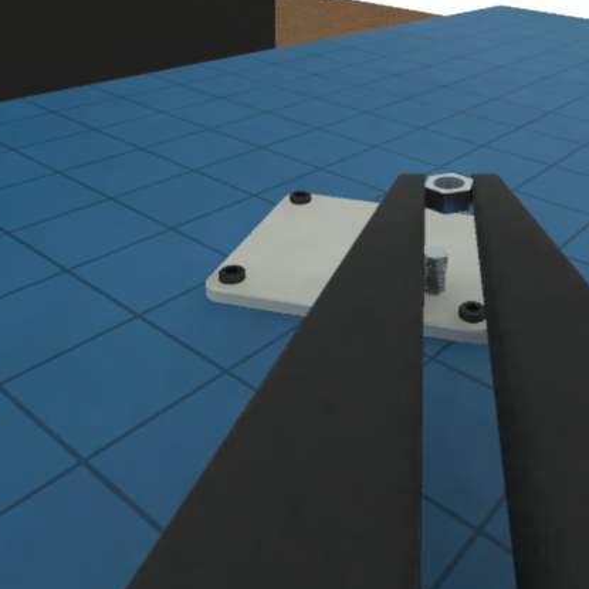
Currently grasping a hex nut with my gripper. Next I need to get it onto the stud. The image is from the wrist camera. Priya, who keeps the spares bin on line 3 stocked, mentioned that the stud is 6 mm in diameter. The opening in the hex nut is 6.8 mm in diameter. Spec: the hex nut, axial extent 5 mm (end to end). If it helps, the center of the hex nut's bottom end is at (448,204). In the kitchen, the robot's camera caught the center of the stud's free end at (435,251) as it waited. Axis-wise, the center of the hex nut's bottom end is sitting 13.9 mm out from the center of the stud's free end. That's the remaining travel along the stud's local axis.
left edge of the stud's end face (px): (422,250)
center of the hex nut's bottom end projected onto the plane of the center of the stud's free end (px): (444,261)
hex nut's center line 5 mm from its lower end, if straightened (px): (450,183)
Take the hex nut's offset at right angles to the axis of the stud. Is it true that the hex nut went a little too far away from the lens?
No
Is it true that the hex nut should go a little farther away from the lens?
Yes
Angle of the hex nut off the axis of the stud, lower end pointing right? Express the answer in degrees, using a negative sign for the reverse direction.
3
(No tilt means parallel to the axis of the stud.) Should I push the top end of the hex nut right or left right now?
Right
